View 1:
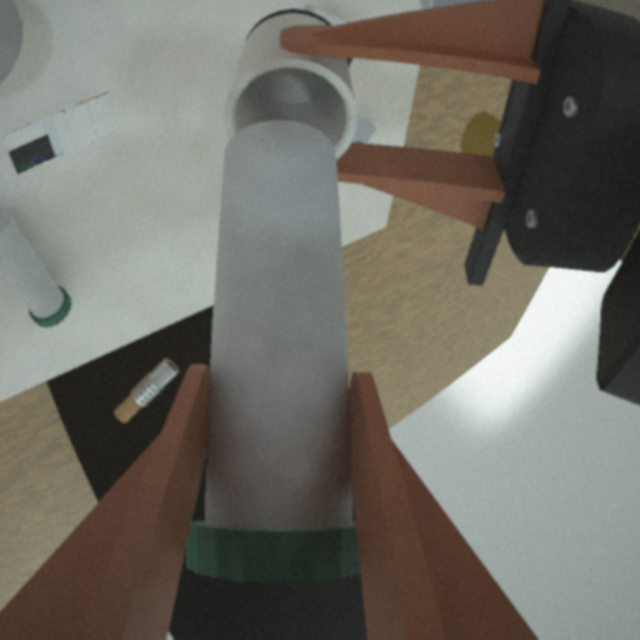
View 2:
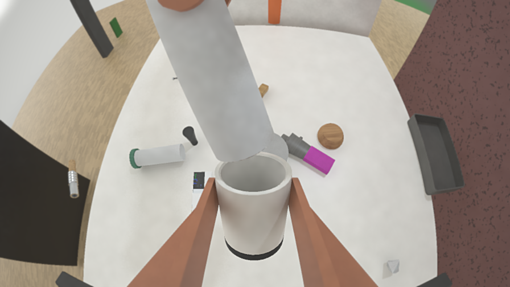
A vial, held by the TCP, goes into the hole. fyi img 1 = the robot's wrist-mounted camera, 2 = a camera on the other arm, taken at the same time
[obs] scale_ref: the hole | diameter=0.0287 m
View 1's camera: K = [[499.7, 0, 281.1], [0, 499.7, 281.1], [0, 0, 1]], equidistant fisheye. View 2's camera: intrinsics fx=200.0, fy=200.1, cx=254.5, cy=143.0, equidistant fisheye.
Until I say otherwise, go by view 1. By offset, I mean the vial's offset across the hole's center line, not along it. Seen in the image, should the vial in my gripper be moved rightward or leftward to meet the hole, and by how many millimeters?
Rightward, 2.0 mm
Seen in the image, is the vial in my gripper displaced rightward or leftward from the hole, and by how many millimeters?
Leftward, 2.0 mm
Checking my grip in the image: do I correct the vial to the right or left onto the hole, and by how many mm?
Right, 2.0 mm
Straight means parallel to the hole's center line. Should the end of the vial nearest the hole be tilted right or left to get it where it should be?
right
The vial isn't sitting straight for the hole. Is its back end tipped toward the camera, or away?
Away
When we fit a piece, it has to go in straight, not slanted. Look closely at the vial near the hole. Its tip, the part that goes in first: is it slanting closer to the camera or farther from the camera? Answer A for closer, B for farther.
A
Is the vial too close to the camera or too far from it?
Too far
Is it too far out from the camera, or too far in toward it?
Too far out from the camera, 3.6 mm.
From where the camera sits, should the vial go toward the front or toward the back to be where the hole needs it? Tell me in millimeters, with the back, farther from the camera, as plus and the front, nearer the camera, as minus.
-3.6 mm
